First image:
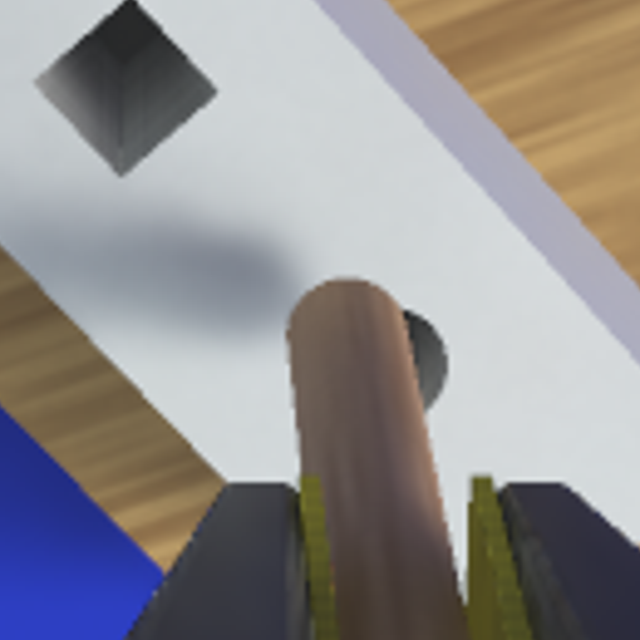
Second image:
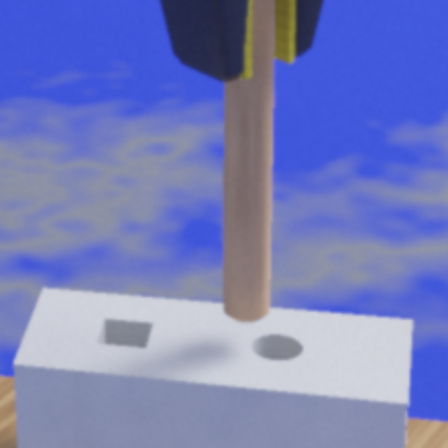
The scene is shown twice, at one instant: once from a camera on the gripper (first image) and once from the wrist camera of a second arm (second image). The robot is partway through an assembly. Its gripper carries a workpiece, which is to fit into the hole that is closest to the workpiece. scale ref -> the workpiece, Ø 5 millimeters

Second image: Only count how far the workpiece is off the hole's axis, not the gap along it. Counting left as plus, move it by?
-3.3 mm
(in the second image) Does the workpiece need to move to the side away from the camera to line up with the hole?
No
